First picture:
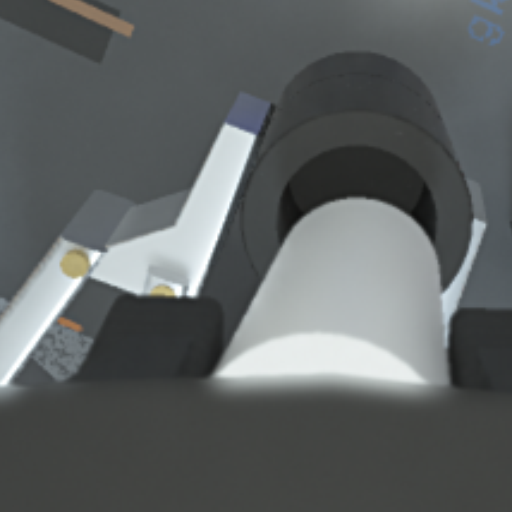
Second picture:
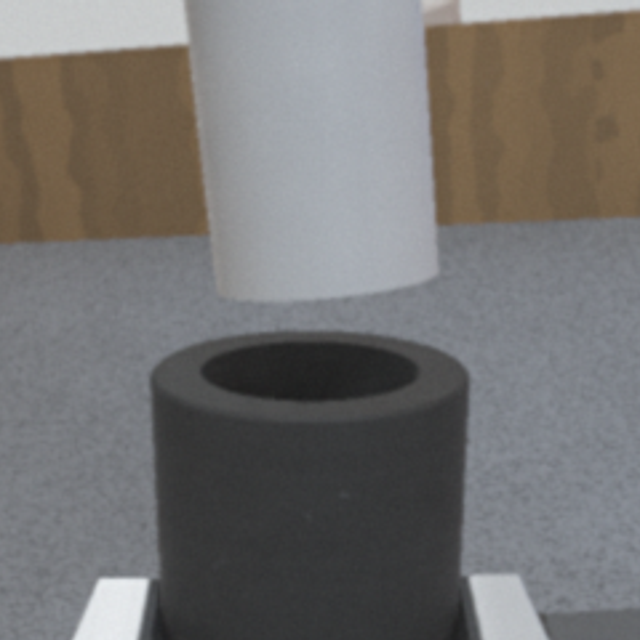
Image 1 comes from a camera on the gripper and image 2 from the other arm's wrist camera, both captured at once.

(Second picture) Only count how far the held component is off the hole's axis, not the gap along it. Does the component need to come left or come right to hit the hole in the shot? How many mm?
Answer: Left, 2 mm
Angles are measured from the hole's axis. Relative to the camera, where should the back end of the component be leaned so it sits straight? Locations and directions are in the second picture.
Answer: Toward the camera
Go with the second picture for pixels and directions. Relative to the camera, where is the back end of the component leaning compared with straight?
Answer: Away from the camera
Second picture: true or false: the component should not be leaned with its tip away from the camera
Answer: false
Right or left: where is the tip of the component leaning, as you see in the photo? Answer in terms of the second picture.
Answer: right
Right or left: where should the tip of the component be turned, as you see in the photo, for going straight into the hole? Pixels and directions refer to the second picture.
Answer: left
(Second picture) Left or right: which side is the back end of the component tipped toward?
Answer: Left
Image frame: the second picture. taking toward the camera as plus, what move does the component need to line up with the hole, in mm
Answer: -4 mm
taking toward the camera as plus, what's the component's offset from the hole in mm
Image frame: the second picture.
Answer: +4 mm
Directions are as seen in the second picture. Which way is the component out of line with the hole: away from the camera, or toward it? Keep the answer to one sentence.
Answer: It is out of line toward the camera.
